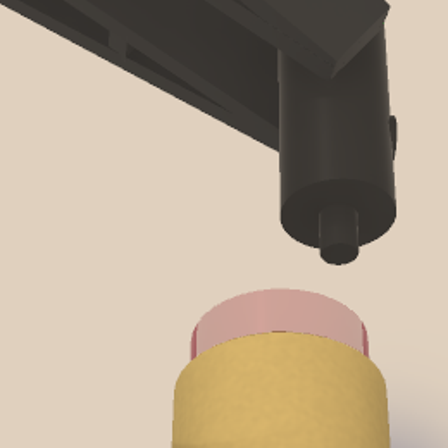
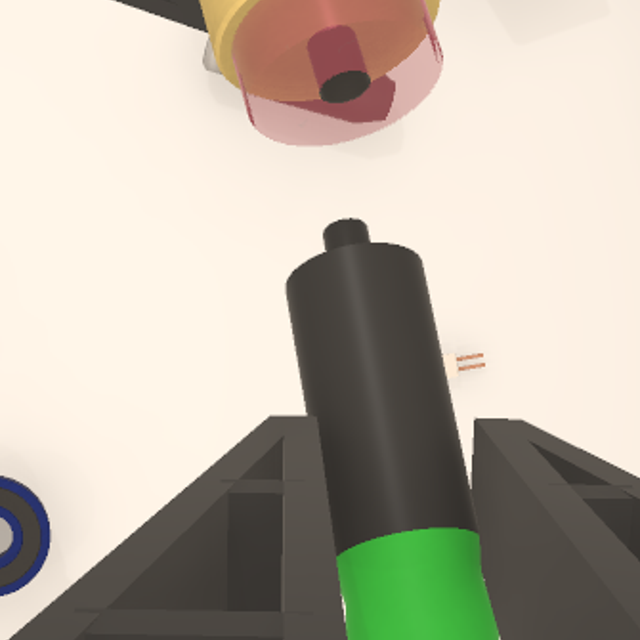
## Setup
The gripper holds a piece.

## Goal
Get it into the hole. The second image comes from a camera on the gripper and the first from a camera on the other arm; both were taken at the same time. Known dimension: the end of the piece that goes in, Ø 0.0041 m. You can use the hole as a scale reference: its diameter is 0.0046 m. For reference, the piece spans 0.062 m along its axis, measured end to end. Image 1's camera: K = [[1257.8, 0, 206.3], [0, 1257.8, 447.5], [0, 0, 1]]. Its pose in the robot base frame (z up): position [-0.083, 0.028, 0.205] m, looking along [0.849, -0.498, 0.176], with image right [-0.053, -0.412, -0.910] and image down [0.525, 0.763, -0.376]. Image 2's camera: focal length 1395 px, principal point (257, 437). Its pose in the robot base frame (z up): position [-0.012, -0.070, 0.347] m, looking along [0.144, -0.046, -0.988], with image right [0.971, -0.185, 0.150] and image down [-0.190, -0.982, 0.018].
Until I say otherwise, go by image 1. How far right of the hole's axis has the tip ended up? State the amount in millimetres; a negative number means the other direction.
6
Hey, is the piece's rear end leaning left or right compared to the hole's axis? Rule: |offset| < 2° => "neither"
neither
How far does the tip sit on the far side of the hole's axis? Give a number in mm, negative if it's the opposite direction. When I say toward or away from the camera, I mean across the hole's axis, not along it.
-1
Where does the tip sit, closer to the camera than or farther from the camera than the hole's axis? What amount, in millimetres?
closer, 1 mm
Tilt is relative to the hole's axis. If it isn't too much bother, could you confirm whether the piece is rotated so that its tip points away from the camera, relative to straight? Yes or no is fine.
Yes
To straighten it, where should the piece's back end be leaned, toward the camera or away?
It should be leaned away from the camera.
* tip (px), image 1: (339, 254)
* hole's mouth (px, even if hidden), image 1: (279, 344)
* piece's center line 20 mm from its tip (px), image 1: (334, 107)
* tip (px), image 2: (344, 229)
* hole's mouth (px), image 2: (345, 87)
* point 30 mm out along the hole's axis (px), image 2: (437, 390)
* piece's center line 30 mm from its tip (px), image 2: (405, 545)
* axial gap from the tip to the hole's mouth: 11 mm
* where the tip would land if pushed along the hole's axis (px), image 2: (315, 131)
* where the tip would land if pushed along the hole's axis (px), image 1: (343, 335)
